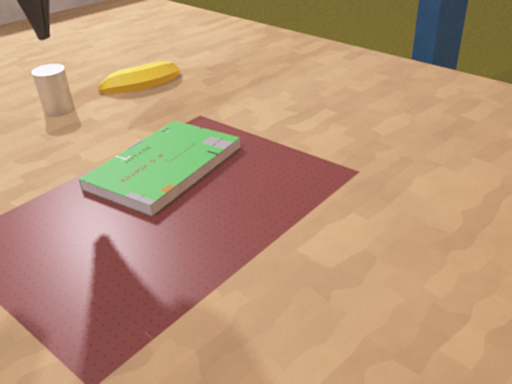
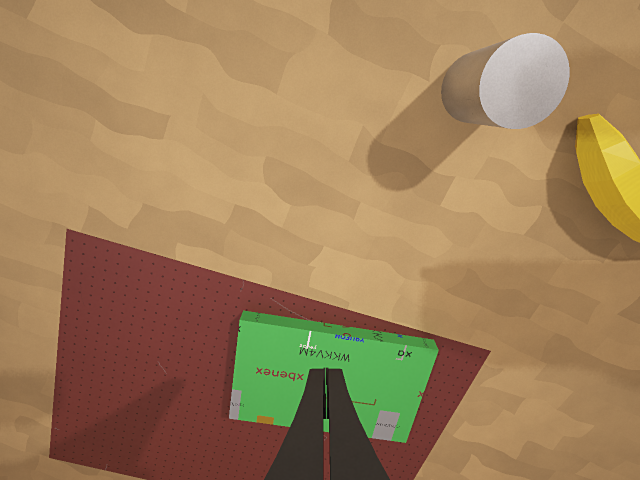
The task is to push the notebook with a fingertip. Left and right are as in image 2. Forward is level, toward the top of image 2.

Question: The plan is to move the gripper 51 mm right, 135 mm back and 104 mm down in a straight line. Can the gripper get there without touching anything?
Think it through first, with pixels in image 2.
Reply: Path of the gripper's tip: (325, 372) to (390, 419)
Height above the table: 131 mm to 27 mm
Nothing is in the way.
Answer: Yes
